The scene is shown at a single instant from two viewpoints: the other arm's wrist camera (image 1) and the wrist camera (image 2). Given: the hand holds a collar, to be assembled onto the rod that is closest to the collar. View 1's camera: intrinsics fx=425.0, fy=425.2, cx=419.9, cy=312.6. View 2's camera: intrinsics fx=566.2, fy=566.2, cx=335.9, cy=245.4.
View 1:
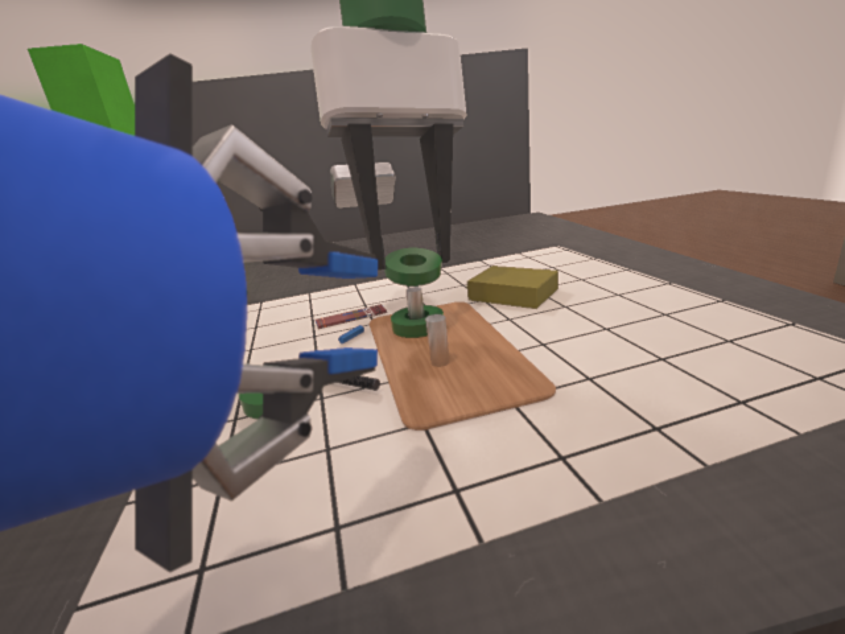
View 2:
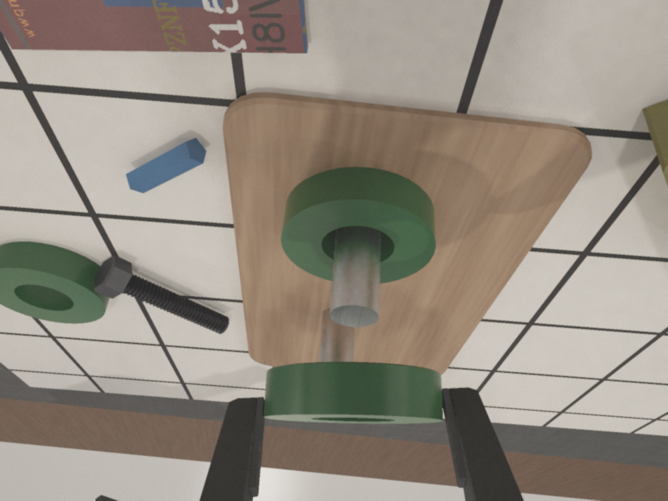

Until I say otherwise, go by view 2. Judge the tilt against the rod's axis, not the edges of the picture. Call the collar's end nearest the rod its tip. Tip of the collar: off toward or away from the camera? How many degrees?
Toward, 14°
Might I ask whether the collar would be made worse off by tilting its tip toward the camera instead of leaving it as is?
Yes
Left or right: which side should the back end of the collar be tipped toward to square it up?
Left
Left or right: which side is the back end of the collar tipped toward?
Right
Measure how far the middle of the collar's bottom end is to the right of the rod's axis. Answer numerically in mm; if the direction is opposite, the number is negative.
0.6
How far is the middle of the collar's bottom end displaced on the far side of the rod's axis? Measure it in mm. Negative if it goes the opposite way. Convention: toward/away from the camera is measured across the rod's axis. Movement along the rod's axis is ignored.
2.9
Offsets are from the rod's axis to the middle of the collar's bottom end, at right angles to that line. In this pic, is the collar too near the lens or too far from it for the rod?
Too far
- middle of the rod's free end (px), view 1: [413, 289]
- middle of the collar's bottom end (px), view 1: [413, 272]
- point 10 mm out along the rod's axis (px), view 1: [412, 277]
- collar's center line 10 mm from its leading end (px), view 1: [413, 261]
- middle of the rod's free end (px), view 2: [354, 316]
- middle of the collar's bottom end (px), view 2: [353, 373]
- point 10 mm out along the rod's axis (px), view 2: [352, 352]
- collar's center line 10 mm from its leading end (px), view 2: [353, 415]
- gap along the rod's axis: 14.5 mm
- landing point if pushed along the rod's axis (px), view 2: [356, 321]
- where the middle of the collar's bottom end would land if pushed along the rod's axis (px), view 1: [415, 290]
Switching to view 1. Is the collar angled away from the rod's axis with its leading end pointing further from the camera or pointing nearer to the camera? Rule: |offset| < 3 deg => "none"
further
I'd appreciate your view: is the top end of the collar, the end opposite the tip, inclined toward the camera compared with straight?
Yes
